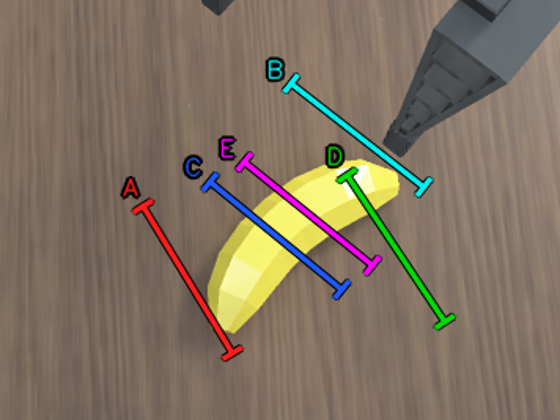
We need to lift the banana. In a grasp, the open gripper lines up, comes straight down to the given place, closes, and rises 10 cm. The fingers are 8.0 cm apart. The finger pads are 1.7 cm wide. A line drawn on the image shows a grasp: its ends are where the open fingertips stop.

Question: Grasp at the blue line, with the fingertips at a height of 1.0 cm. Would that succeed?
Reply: Yes
